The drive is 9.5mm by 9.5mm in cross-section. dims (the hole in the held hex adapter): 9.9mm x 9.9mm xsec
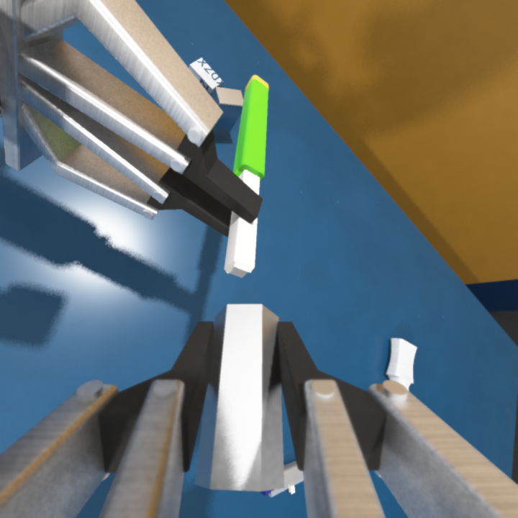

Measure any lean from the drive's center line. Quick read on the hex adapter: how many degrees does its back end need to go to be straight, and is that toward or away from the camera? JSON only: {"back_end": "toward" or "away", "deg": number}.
{"back_end": "away", "deg": 3}

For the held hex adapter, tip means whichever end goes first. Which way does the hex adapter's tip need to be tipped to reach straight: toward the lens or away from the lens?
Toward the lens, by 3°.

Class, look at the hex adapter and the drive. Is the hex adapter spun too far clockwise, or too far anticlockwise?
anticlockwise

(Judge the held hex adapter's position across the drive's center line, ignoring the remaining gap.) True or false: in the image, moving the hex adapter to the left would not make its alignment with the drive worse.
True

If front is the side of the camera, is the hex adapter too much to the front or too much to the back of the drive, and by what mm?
Too much to the front, 2.8 mm.

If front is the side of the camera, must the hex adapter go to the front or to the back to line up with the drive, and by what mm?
To the back, 2.8 mm.

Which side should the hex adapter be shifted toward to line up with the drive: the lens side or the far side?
the far side
